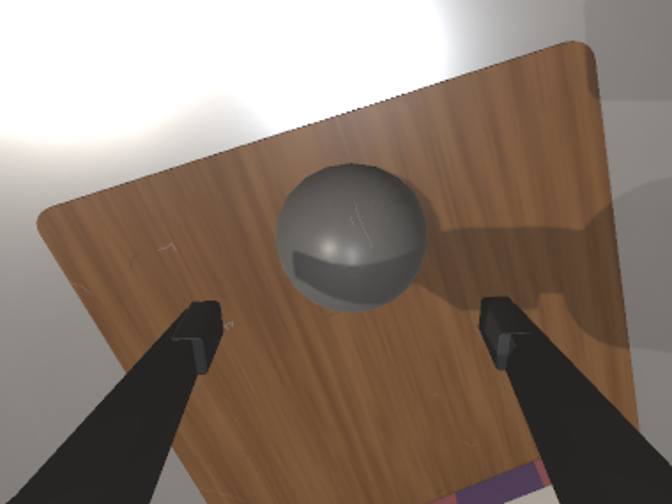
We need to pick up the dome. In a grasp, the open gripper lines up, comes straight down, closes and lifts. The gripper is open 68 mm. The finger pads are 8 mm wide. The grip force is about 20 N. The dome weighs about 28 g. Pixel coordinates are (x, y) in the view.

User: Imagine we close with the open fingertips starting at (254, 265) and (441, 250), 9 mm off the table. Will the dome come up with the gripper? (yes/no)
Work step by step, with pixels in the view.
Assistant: Way in: clear.
The fingers overlap it by 19 mm from their tips.
Width at the pads: 52 mm
Once gripped, the pads press on it about 20° from head-on.
Weight: about 28 g
Center of mass: (352, 248), 4 mm horizontally from the middle of where it's gripped
The pads can hold that.
Answer: yes
